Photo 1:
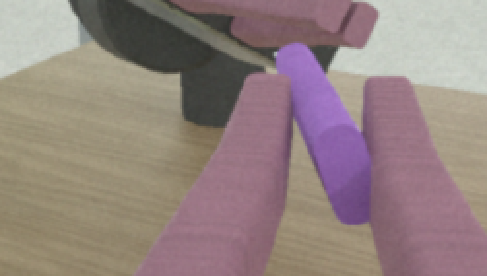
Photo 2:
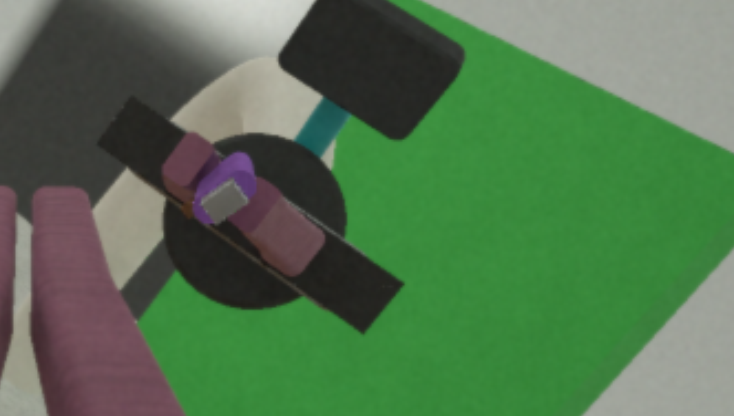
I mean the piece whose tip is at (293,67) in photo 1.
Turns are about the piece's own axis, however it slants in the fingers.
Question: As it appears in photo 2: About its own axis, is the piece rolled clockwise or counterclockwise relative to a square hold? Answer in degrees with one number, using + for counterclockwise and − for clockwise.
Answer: -18
